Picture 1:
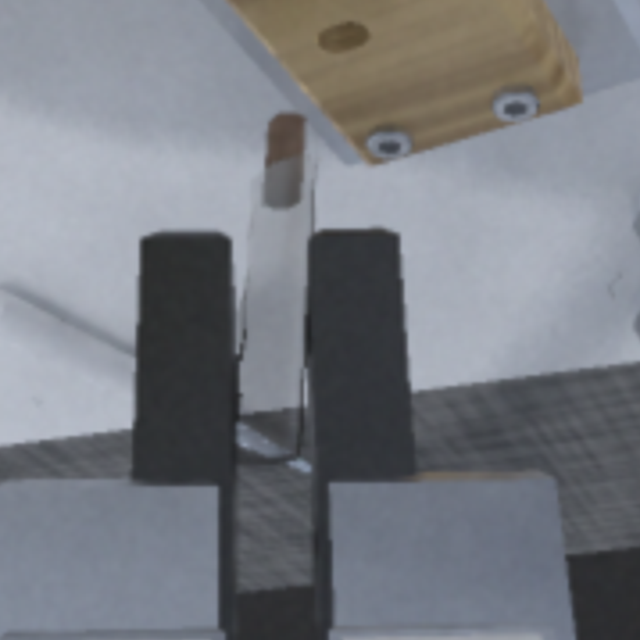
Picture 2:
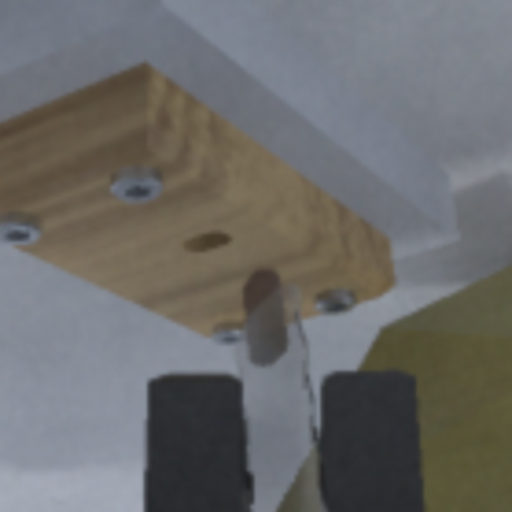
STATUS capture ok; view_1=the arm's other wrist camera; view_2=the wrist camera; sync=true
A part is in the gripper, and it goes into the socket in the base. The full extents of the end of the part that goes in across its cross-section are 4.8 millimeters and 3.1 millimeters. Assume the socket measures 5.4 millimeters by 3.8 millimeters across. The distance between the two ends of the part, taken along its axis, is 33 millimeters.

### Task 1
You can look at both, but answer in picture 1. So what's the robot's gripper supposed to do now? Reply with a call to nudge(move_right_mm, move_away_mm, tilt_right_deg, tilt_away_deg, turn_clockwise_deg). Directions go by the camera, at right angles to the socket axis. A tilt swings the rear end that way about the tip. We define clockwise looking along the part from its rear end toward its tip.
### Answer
nudge(5.1, -4.7, 1, -18, 33)
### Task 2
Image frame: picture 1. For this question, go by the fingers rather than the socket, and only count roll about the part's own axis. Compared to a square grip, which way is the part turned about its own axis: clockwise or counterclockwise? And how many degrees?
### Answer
25 degrees clockwise
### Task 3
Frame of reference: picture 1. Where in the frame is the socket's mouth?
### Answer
(343, 37)
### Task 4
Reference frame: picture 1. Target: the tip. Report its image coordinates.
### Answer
(287, 120)
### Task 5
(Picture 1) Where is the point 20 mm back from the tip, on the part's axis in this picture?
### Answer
(274, 319)
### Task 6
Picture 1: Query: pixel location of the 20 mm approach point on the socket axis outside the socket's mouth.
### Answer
(337, 203)
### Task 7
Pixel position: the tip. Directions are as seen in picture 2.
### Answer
(261, 283)
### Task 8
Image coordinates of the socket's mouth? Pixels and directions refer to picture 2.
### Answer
(206, 242)
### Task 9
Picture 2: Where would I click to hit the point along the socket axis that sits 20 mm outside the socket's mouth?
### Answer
(220, 428)
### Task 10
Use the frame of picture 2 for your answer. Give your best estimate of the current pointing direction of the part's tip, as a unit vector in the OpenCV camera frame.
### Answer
[-0.10, -0.77, 0.63]
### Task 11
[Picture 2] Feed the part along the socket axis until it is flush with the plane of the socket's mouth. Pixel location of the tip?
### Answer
(255, 219)
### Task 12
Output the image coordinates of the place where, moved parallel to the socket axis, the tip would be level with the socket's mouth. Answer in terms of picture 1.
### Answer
(290, 66)
